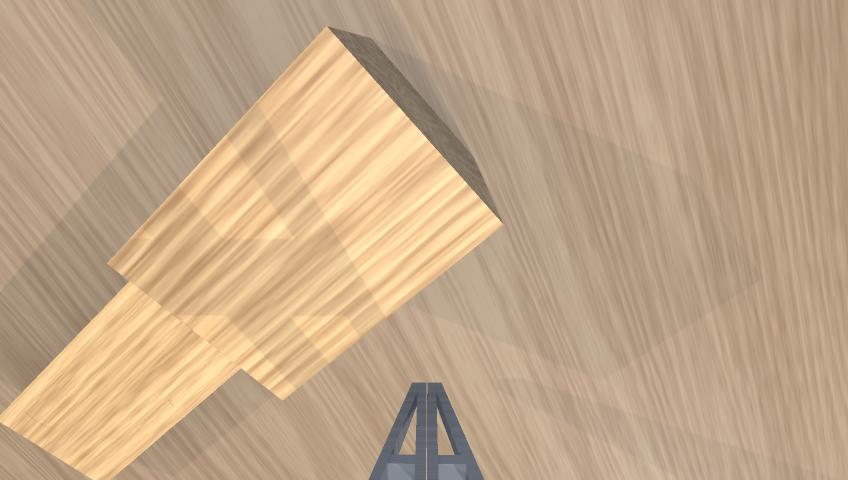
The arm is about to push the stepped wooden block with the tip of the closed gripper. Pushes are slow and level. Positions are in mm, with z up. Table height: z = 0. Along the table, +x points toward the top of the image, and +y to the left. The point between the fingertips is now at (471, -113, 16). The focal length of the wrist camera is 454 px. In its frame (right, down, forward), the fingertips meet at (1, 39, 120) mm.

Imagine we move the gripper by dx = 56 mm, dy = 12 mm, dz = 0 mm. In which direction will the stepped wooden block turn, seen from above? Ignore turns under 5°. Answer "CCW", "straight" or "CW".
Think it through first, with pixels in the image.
The push goes from (426, 388) to (370, 181).
In the image, it goes mostly up.
The center of mass is at (266, 255). Projected to the push's height, it's at (270, 250).
The push's line passes right of the center of mass.
Pushing up, right of the center of mass, turns it counterclockwise.
Answer: CCW
